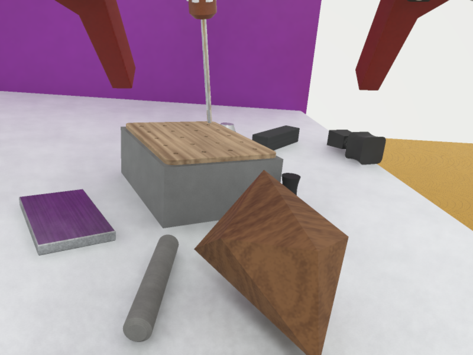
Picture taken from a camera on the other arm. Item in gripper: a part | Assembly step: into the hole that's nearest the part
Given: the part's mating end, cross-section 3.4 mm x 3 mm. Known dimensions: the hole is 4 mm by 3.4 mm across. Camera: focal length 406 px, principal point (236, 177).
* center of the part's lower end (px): (209, 122)
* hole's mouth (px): (203, 151)
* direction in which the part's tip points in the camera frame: [0.02, 0.85, 0.53]
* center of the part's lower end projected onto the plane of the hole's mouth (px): (207, 152)
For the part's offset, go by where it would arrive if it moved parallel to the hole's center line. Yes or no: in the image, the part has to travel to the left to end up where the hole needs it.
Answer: Yes
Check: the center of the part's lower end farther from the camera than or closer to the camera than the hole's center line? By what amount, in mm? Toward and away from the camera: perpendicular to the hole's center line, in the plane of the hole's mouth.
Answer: Can't tell exactly from this view: probably between 6.0 mm closer and 6.0 mm farther. I'd look again from closer, or from another side.
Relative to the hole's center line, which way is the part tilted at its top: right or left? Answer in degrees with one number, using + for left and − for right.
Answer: 6
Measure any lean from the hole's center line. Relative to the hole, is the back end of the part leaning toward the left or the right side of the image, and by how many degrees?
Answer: Toward the left side, 6 degrees
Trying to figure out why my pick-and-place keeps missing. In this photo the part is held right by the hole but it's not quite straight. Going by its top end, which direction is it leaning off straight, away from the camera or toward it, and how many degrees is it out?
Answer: Toward the camera, 13°
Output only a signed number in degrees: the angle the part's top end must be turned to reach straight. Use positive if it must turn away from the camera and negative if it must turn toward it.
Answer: 13
